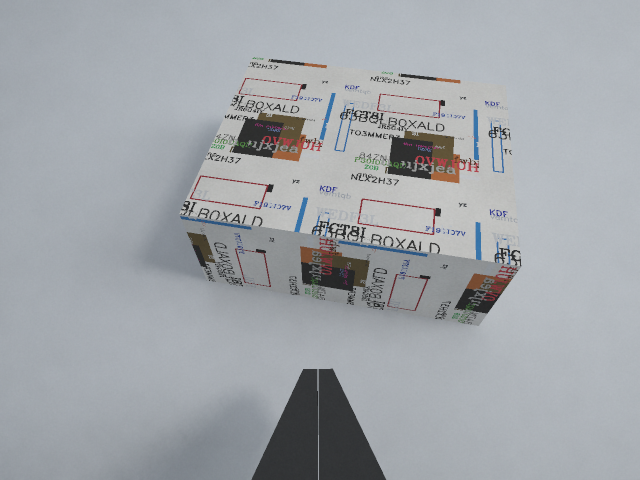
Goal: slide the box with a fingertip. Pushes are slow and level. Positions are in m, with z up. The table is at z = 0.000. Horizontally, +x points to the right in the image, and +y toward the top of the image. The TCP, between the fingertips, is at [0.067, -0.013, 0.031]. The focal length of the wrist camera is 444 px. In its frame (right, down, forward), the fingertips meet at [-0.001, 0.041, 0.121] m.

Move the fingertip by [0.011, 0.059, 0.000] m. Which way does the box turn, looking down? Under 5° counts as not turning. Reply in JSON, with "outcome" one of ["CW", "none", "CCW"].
{"outcome": "none"}

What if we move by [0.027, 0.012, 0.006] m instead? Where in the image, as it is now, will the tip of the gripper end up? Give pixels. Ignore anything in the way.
[414, 342]

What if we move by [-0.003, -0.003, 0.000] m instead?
[305, 402]
